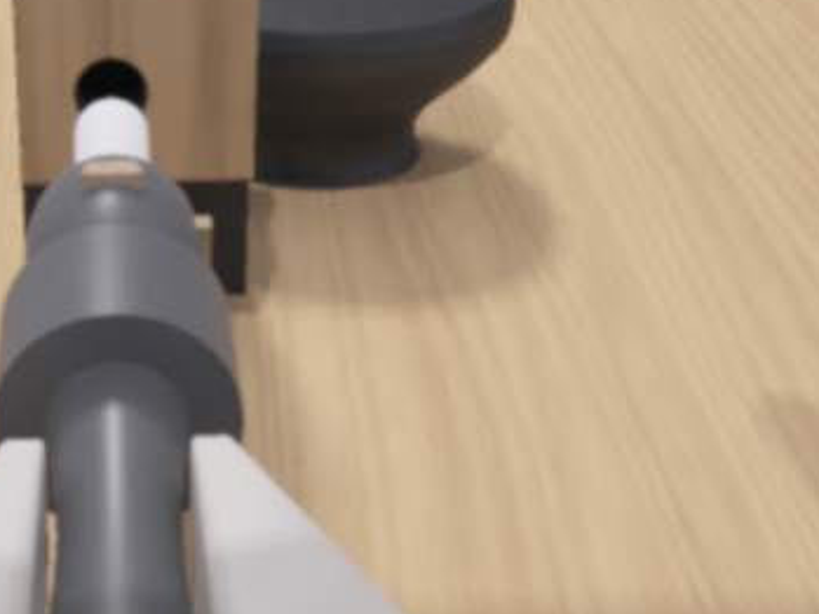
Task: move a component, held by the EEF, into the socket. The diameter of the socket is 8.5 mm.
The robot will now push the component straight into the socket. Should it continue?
Yes. It's lined up and straight, so slide it straight in.
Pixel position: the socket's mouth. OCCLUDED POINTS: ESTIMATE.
(111, 93)
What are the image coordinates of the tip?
(111, 132)
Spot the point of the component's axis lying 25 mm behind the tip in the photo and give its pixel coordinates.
(113, 236)
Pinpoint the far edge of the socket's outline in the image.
(111, 129)
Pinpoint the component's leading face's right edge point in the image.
(147, 131)
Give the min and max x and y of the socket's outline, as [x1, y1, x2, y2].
[73, 57, 148, 129]
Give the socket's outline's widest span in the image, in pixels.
76
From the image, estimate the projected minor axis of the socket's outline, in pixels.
71
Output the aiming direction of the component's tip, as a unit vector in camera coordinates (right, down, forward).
[-0.01, -0.52, 0.85]
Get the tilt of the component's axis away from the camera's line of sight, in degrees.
22
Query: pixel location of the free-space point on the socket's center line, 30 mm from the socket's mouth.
(113, 206)
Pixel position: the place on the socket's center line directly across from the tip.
(112, 134)
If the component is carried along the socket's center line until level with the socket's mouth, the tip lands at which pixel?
(110, 91)
